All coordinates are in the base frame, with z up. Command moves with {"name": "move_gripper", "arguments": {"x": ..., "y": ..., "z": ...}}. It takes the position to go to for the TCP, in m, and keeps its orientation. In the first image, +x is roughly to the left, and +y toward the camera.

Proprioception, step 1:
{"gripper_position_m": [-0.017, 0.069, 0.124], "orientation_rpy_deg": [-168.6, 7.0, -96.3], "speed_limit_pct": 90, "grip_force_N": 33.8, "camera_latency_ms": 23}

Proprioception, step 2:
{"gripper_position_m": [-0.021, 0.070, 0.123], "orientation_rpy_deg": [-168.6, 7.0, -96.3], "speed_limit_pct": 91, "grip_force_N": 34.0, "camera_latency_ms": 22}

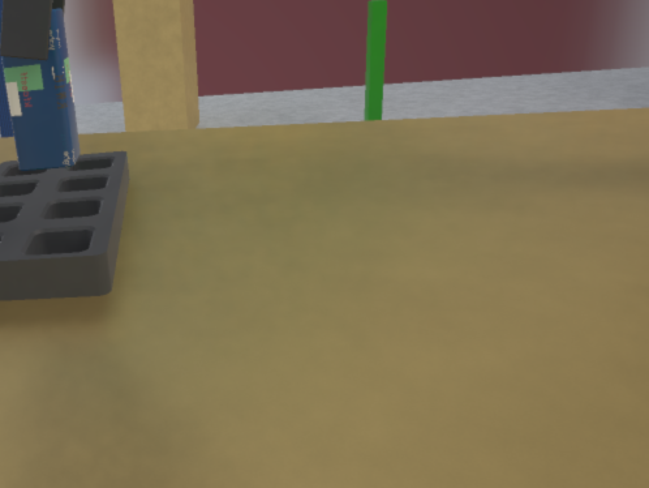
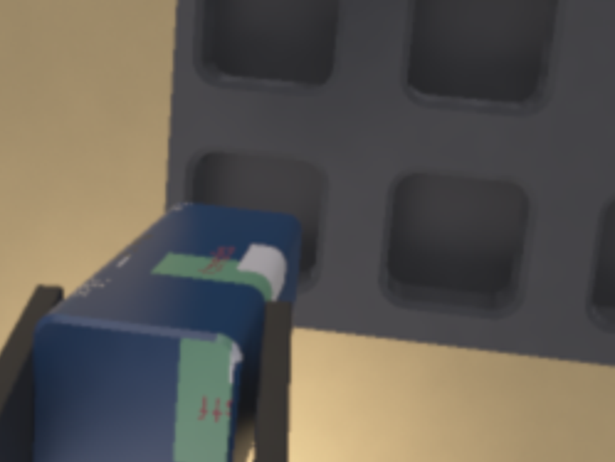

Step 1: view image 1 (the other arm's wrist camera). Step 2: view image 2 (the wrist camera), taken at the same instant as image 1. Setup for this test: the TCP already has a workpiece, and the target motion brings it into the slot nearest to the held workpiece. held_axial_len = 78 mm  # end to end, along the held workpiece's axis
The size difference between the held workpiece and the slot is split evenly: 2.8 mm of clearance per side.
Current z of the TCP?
0.123 m
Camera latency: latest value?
22 ms
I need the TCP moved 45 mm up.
{"name": "move_gripper", "arguments": {"x": -0.021, "y": 0.070, "z": 0.168}}
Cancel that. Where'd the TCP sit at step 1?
[-0.017, 0.069, 0.124]
